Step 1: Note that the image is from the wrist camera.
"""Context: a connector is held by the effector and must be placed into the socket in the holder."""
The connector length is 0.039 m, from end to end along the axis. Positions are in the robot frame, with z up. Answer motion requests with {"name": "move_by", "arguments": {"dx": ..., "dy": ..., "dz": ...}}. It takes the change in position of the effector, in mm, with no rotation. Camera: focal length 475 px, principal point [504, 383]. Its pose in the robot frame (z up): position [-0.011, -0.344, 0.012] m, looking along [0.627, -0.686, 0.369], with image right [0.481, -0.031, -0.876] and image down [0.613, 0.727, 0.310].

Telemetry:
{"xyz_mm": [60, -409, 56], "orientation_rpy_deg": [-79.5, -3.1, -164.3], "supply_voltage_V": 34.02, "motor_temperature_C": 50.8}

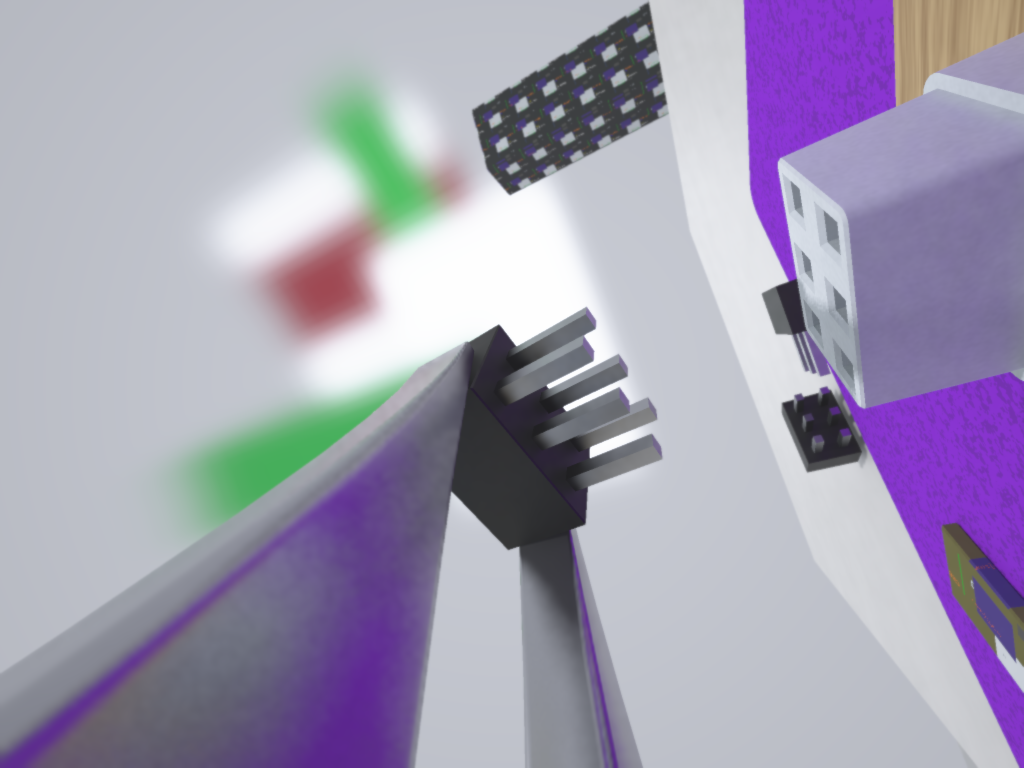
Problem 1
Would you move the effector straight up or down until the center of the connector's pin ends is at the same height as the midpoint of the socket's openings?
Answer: {"name": "move_by", "arguments": {"dx": 0, "dy": 0, "dz": -33}}
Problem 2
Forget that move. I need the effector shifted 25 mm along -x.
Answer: {"name": "move_by", "arguments": {"dx": -25, "dy": 0, "dz": 0}}
